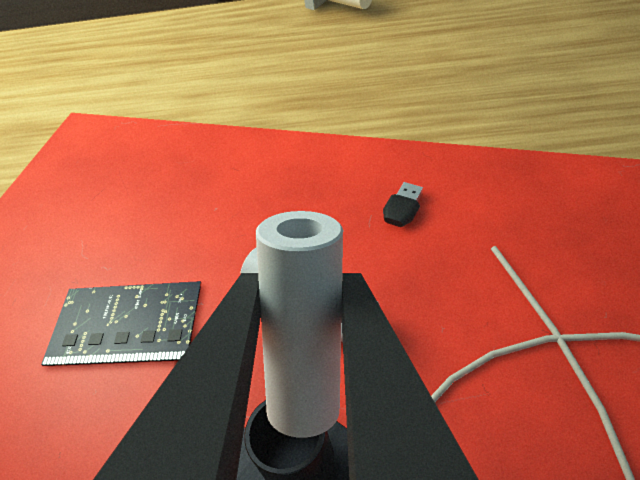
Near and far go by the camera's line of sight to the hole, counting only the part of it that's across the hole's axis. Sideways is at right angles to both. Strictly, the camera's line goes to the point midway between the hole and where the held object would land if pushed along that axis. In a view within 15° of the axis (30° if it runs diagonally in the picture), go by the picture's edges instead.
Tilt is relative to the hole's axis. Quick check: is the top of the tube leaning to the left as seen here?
No.

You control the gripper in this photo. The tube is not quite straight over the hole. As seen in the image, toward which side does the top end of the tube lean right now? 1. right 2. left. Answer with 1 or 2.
1

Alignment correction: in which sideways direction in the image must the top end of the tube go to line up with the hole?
Left

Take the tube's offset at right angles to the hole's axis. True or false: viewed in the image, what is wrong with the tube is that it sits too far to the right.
True

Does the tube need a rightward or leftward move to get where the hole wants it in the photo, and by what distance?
Leftward, 9 mm

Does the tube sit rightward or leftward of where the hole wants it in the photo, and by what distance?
Rightward, 9 mm

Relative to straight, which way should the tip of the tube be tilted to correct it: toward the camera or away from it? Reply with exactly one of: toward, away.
away
